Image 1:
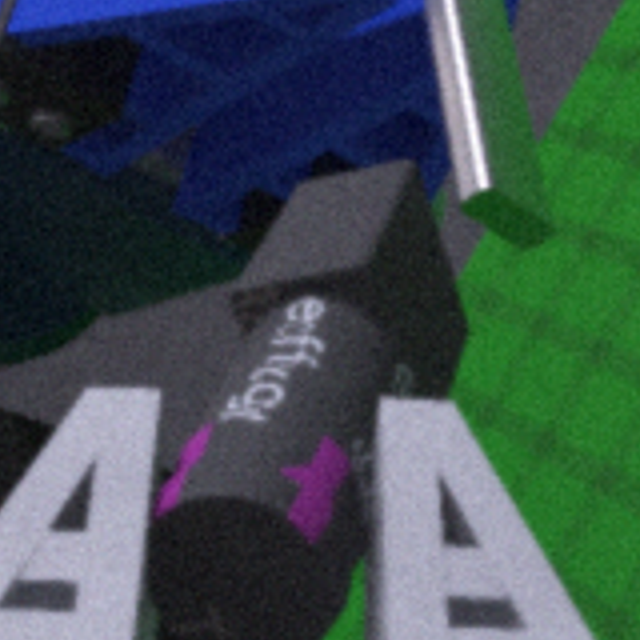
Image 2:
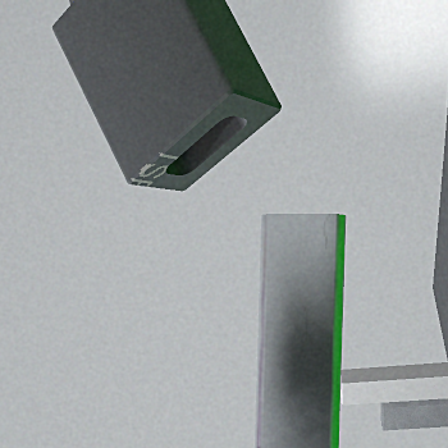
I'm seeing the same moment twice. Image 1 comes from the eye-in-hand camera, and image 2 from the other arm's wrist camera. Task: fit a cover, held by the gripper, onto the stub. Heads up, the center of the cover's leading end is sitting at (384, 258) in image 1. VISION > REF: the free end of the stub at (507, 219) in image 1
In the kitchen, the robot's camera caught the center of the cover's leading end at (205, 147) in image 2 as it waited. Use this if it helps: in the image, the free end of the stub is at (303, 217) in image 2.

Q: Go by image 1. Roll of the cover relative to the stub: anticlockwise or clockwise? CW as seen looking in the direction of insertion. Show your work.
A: Across its leading end, its midline runs from (325, 270) to (444, 246)
Matched to the stub, that would run from (338, 293) to (431, 222)
So it's rolled about 25° clockwise
=> clockwise
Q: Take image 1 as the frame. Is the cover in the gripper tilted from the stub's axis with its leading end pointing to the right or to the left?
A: right
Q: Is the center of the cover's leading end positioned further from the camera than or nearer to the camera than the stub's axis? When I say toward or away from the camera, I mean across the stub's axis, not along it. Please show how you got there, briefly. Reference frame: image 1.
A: Image 1: leading end at (384, 258), stub at (507, 219)
Image 2: leading end at (205, 147), stub at (303, 217)
Let g be the gap along the axis, d the offset away from image 1's camera, and s the offset to the right in image 1
s ≈ -10.7 mm
In image 1 it looks 1.3 mm out along the axis: 0.76 g + 0.65 d + 0.03 s = 1.3
In image 2 it looks -10.7 mm across the axis (right is positive): 0.76 d + 0.65 s = -10.7
Solving: g = 6.3 mm, d = -4.9 mm
=> nearer
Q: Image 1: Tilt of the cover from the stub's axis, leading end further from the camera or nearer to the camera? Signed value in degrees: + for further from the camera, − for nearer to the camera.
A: 27
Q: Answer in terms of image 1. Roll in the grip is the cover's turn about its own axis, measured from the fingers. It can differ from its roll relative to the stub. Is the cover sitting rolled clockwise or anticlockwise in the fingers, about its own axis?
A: anticlockwise
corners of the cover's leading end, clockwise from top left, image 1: (295, 183), (416, 156), (472, 333), (354, 355)
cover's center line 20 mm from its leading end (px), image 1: (330, 376)
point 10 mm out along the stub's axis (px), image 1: (525, 310)
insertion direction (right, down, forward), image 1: [-0.05, -0.72, 0.69]
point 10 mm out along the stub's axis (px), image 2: (306, 128)
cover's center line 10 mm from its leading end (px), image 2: (166, 70)
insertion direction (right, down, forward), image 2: [-0.03, 1.00, 0.01]
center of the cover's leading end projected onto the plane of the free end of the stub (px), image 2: (204, 207)
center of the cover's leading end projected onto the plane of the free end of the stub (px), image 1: (376, 200)
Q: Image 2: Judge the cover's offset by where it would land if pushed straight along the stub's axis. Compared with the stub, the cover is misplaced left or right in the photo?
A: Left
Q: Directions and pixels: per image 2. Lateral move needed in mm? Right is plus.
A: 11.0 mm
